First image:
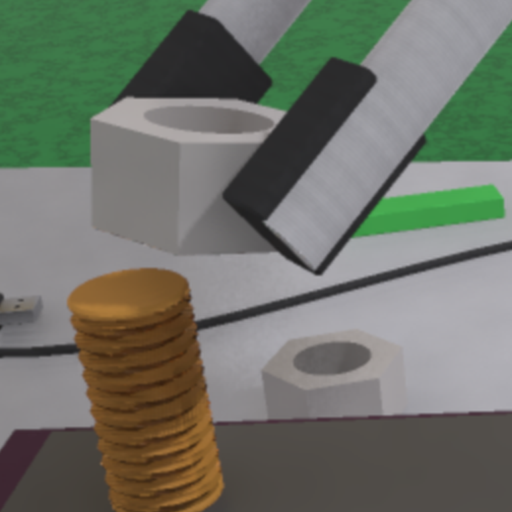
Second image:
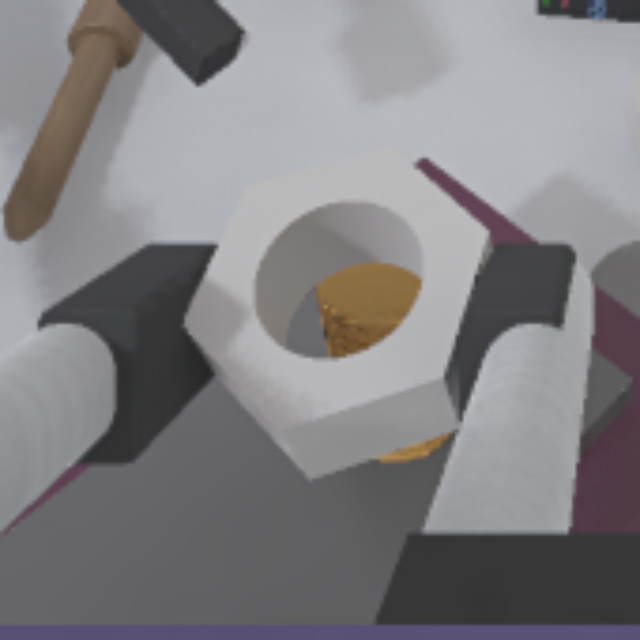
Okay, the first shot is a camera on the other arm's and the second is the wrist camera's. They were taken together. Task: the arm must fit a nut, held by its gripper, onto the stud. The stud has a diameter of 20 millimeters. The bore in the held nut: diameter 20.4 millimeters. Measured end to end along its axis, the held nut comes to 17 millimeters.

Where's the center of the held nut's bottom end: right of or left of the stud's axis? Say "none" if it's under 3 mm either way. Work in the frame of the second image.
Left
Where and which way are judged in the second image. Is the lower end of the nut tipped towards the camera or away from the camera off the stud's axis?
Away
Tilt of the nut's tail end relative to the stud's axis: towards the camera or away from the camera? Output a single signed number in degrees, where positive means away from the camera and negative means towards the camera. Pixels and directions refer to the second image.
-9
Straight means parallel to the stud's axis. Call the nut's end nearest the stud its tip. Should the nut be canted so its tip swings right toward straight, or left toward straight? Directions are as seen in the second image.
Left
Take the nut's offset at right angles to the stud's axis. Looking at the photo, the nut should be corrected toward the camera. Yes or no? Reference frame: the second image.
No
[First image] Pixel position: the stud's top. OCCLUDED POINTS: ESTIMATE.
[127, 289]
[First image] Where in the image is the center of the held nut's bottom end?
[206, 225]
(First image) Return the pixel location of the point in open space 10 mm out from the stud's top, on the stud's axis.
[115, 228]
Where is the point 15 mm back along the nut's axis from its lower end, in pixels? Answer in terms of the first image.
[209, 132]
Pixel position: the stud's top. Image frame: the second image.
[383, 264]
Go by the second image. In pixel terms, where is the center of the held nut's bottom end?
[364, 334]
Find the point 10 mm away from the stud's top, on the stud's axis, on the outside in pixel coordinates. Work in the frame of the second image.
[376, 220]
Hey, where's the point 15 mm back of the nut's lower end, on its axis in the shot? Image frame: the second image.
[342, 283]
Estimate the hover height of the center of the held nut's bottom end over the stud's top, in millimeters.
6.2 mm
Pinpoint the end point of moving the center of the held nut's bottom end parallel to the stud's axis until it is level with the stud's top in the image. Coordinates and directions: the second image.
[368, 361]
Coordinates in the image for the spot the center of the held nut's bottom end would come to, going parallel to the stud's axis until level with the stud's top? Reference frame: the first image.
[212, 261]
